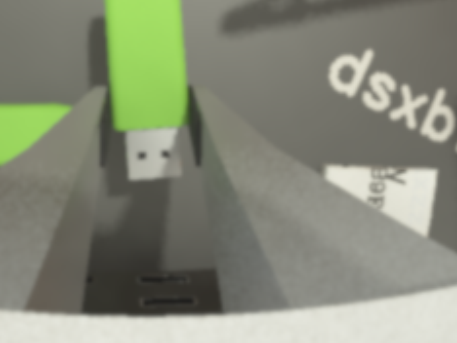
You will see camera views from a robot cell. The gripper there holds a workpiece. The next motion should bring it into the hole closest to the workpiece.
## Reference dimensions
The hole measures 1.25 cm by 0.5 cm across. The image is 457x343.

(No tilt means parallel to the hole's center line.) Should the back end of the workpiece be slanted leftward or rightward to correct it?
It should be slanted rightward.
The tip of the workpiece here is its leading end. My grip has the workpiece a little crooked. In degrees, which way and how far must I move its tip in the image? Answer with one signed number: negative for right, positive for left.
3°
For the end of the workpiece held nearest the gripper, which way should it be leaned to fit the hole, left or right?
right
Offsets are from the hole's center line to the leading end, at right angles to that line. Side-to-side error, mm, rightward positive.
-2.8 mm
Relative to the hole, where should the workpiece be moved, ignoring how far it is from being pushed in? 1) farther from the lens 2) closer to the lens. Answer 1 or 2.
1
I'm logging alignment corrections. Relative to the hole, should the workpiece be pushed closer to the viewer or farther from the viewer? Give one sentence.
It should be pushed farther from the viewer.
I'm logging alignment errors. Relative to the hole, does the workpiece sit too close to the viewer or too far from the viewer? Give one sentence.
It sits too close to the viewer.
